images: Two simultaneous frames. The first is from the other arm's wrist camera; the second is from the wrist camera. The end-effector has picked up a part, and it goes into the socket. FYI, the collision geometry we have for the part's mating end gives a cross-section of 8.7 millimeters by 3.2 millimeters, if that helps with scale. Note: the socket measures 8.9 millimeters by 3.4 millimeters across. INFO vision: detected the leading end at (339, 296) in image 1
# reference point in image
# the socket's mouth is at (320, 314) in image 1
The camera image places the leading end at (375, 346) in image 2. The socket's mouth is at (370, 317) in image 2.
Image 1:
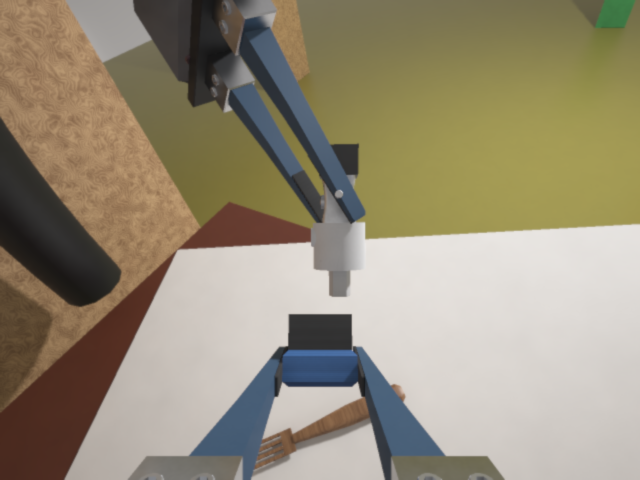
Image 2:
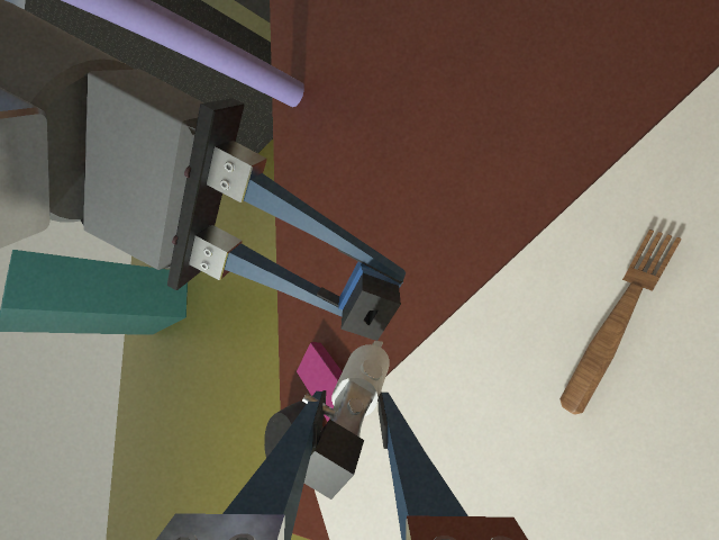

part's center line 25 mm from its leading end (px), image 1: (339, 233)
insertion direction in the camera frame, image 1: [0.00, 0.97, -0.25]
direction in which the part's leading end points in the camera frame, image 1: [0.01, 1.00, 0.04]
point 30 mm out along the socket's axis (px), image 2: (370, 375)
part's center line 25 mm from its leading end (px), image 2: (357, 390)
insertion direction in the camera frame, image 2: [0.01, -0.57, 0.82]
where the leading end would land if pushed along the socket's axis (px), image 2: (375, 333)
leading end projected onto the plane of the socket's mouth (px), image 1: (340, 315)
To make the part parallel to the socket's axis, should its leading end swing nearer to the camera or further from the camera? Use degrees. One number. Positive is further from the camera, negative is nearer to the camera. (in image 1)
-16.9
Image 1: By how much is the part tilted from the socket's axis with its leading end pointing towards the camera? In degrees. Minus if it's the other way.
-16.9
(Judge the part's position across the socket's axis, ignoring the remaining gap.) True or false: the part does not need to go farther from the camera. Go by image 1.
True
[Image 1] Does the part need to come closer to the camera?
Yes.
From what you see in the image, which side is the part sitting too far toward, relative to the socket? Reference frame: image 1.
The right
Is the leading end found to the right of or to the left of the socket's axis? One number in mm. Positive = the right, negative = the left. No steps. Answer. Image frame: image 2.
2
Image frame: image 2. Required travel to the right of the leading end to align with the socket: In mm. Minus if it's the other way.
-2
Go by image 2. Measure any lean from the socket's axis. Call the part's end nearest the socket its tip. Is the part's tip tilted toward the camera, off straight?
No.
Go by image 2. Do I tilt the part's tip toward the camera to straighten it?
Yes.
